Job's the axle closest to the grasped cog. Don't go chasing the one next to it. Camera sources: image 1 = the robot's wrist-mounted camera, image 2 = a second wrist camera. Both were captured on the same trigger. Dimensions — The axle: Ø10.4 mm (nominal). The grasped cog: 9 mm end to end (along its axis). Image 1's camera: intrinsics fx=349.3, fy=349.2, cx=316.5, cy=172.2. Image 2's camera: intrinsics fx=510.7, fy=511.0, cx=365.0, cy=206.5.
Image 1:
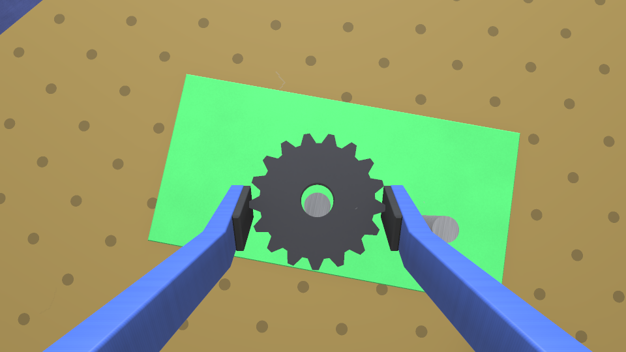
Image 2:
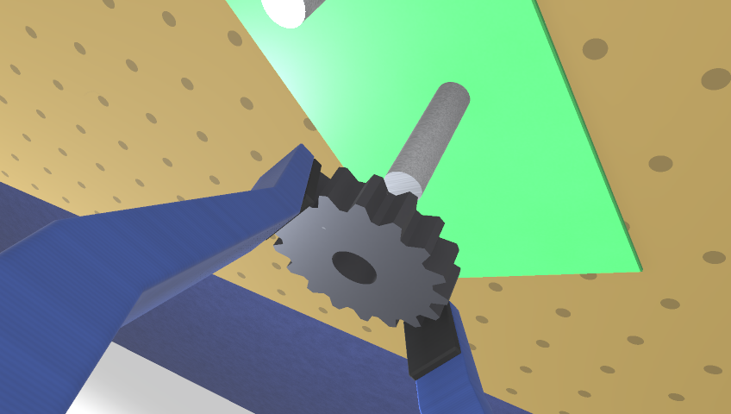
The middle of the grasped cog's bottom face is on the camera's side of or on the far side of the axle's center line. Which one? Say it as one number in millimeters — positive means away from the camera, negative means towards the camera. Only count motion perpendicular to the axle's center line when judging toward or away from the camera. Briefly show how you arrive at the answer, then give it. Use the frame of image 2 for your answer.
Leading end at (370, 239), axle at (402, 187)
Gap along the axis ≈ 17.6 mm
Pushed straight on, it lands at (398, 188)
Its miss has a component of 3.2 px away from the camera
Scale that way ≈ 2.62 px/mm
Offset = 3.2 / 2.62 = 1.2 mm
So: 1.2

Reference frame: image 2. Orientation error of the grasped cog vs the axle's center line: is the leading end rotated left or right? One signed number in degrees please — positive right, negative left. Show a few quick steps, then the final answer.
Leading end at (370, 239)
10 mm back along its center line: (351, 272)
If it were straight, that would be at (351, 272)
The difference has a component of 0.0 px left
At about 4.58 px/mm, that's 0.0 / 4.58 = 0.0 mm
Its back end leans asin(0.0 / 10) = 0° that way
So: 0

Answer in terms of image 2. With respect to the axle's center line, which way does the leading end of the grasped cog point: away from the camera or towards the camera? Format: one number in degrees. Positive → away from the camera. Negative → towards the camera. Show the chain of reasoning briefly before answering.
If it were straight, the grasped cog would be seen about 56° from end-on
It's seen about 56° from end-on
Its back end leans 56 - 56 = 0°
So: 0
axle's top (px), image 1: (317, 205)
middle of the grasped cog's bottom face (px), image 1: (317, 200)
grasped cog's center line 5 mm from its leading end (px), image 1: (317, 200)
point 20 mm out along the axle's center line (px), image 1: (317, 204)
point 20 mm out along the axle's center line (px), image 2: (369, 245)
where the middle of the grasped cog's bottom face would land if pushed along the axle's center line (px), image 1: (317, 202)
